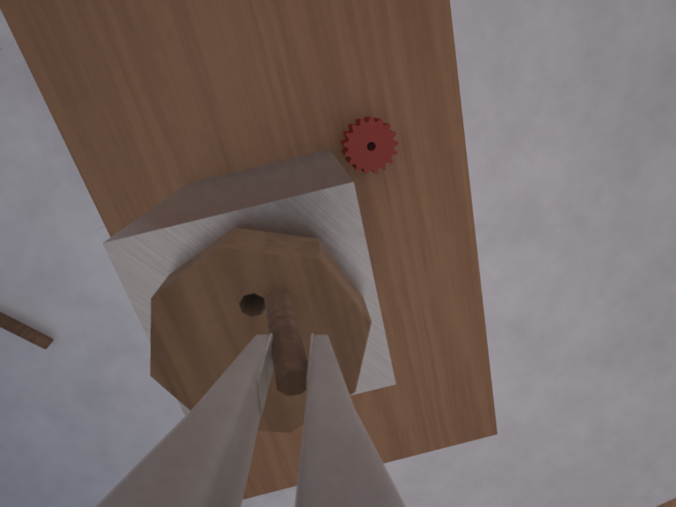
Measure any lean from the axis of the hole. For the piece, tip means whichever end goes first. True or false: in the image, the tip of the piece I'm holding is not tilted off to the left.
False
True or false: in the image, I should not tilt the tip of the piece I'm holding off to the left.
True
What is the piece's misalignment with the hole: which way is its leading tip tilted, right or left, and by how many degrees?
Left, 8 degrees
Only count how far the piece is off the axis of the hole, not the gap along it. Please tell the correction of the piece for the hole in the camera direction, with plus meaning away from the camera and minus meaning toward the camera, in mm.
+3.9 mm
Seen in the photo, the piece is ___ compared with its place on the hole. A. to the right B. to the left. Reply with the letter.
A
